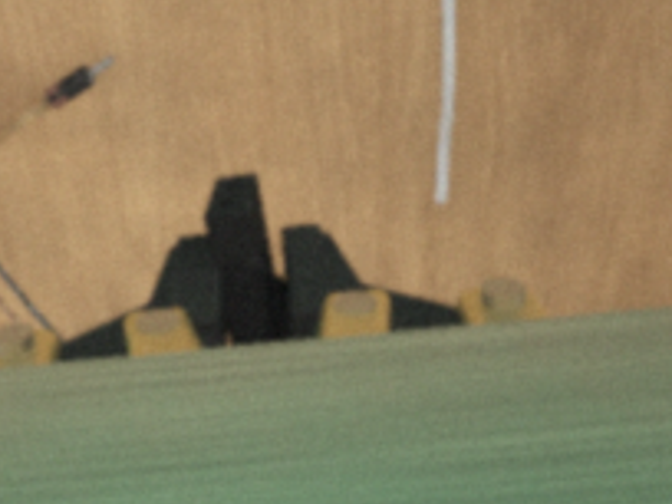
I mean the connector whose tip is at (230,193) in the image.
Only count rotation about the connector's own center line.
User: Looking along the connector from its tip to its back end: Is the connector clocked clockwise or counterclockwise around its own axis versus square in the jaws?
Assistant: Clockwise

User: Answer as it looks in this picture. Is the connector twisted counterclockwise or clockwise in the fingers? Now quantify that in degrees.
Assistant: Clockwise, 8 degrees

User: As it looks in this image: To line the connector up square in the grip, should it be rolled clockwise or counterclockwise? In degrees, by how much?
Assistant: Counterclockwise, 8 degrees
